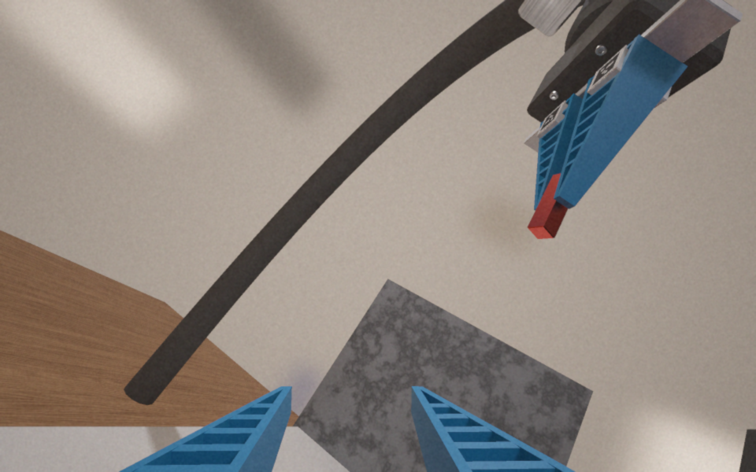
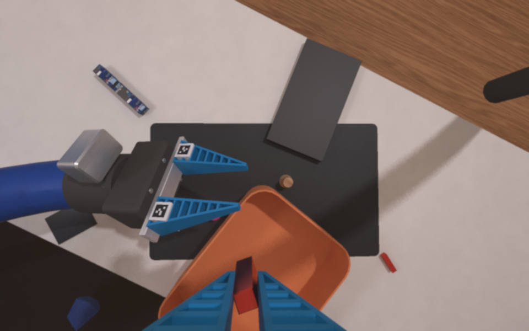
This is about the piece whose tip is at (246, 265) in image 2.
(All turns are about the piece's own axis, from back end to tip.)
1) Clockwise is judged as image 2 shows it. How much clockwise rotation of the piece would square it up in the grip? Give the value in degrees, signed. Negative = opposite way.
19.4
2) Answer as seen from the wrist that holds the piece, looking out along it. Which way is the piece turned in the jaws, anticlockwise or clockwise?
anticlockwise
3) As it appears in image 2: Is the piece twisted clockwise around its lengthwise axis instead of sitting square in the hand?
no
